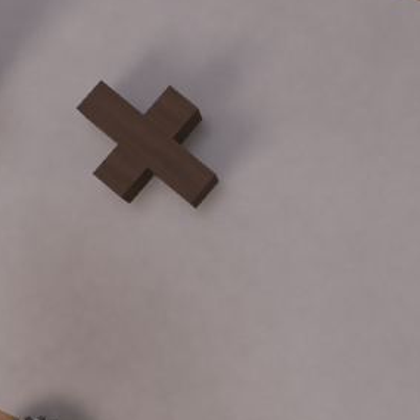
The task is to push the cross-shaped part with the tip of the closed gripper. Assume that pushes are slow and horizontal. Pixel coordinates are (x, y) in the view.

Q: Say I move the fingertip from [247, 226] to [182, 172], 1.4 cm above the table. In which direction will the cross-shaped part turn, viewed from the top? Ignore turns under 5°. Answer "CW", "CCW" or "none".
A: none
